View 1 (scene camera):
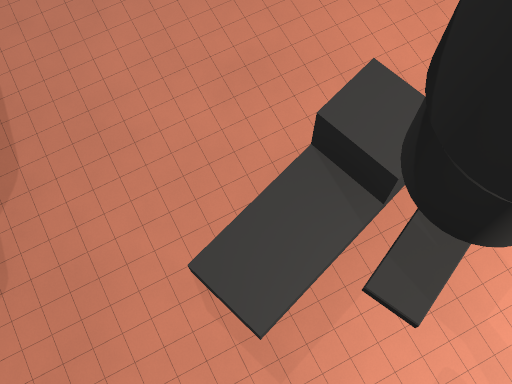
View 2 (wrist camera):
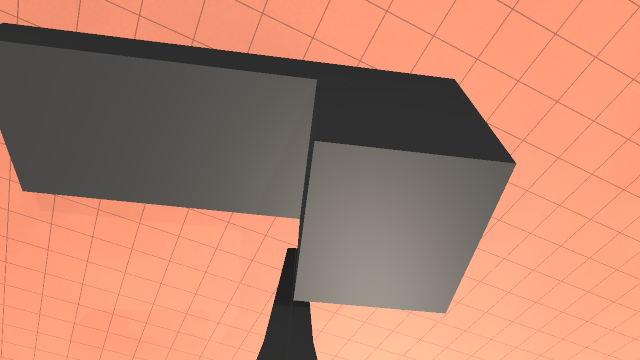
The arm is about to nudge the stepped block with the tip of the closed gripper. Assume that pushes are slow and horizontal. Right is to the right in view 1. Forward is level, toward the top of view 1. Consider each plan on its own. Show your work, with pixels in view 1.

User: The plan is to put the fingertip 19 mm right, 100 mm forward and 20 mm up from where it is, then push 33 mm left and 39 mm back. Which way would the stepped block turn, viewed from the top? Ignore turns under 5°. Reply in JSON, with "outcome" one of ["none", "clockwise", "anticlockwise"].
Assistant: Center of mass: (341, 177)
Path: (444, 53) to (390, 116)
Looking along the push, its line passes 1 mm left of the center of mass.
That leaves almost no lever to turn it.
Answer: {"outcome": "none"}

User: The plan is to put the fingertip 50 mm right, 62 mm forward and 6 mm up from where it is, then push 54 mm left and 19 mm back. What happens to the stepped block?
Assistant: Center of mass: (341, 177)
Path: (502, 126) to (407, 158)
Looking along the push, its line passes 1 mm left of the center of mass.
That leaves almost no lever to turn it.
Answer: It slides along with almost no turn.
